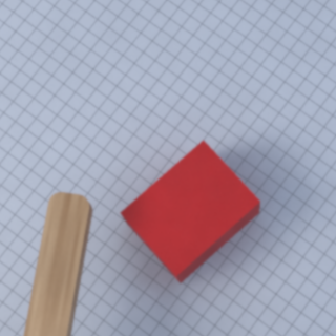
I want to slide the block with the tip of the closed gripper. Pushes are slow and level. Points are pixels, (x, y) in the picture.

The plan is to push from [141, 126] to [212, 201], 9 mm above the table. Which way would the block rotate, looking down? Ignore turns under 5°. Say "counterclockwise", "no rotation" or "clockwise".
clockwise
